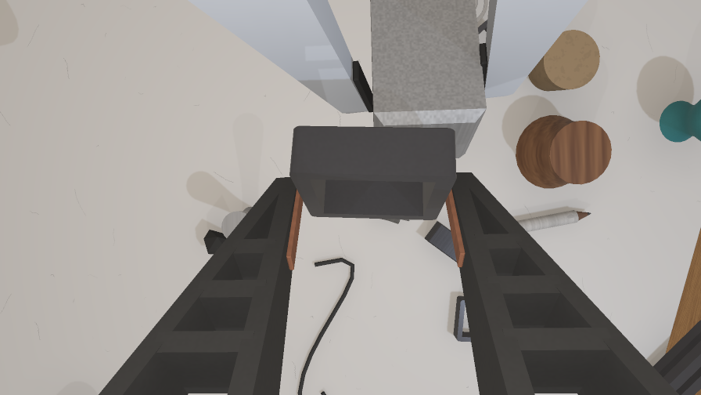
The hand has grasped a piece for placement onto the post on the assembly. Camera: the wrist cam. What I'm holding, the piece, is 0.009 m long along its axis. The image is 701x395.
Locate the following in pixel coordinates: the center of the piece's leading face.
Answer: [373, 158]

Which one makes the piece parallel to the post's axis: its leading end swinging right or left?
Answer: left

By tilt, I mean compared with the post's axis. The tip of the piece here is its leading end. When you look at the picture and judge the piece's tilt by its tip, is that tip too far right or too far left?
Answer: The tip is too far right.

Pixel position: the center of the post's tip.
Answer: [424, 143]

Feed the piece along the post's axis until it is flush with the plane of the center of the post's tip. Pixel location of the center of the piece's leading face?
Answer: [373, 139]

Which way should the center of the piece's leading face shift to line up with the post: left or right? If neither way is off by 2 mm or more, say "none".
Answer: right

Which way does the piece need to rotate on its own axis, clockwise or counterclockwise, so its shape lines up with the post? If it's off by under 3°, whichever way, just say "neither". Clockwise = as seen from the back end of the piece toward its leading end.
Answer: neither

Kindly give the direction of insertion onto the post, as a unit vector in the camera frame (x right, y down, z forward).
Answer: [-0.01, -0.96, 0.30]

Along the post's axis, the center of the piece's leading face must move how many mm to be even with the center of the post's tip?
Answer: 4 mm

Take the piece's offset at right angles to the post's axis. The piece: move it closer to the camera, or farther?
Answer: Farther

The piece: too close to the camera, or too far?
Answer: Too close

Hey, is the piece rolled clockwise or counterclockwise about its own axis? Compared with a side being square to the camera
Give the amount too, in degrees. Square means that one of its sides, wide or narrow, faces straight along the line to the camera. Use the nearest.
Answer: counterclockwise, 1.1°

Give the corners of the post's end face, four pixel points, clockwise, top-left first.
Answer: [383, 125], [475, 122], [459, 158], [382, 160]

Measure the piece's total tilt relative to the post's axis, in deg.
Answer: 3.1°
